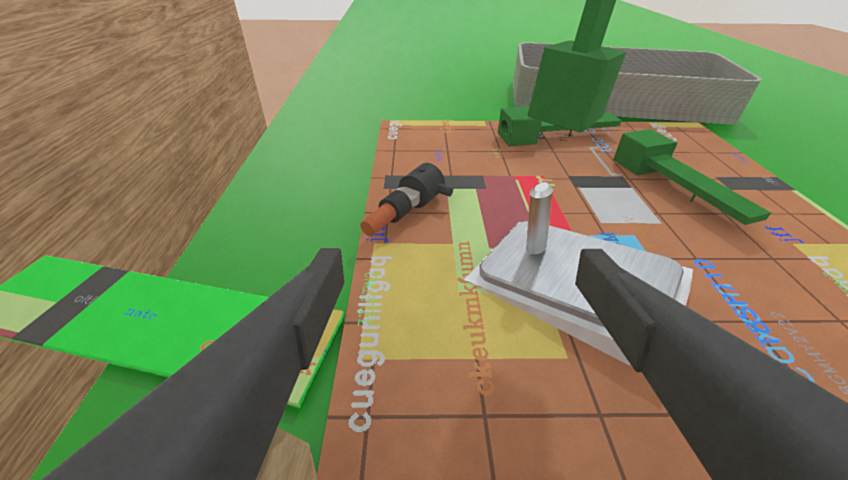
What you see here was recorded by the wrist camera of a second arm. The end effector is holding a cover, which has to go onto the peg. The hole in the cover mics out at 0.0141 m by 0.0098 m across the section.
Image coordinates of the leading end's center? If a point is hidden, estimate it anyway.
(565, 116)
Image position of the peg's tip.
(541, 187)
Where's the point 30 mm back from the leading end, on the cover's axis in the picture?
(594, 23)
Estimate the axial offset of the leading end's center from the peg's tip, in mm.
31 mm
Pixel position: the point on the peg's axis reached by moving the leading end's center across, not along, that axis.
(548, 112)
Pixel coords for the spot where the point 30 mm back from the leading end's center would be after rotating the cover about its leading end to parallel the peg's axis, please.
(576, 22)
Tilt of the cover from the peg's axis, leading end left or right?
left
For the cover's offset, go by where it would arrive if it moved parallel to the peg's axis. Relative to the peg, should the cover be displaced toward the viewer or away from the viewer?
Away from the viewer
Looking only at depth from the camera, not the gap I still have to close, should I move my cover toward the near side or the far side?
Toward the far side.
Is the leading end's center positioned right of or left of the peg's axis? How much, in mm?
right, 6 mm
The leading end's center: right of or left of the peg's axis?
right
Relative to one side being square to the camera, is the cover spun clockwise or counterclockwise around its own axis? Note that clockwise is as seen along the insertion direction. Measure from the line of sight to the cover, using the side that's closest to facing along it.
clockwise
